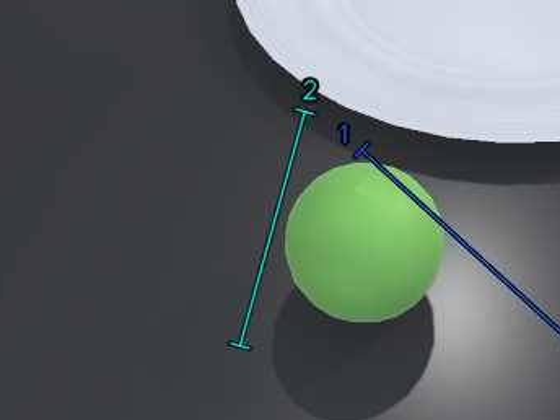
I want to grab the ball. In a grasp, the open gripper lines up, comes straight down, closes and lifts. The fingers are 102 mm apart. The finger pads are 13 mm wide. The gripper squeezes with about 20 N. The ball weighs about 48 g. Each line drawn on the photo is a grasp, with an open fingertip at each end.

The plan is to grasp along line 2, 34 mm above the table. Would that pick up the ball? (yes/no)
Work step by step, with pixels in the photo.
Open fingertips: (240, 345) and (304, 111)
Way in: clear.
The fingers overlap it by 5 mm from their tips.
They only catch its edge, so the first finger pushes it aside.
Answer: no
